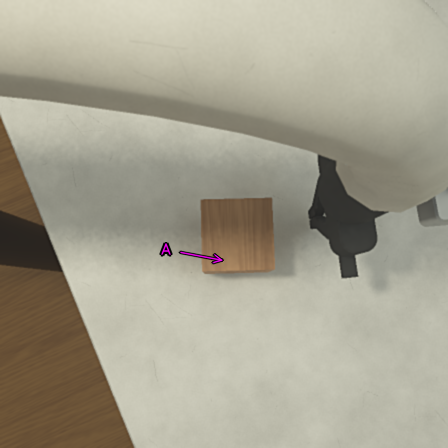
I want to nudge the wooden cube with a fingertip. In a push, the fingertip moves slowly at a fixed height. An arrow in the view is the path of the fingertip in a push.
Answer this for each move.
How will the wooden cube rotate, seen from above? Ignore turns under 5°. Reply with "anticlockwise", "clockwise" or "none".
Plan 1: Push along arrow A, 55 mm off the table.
anticlockwise
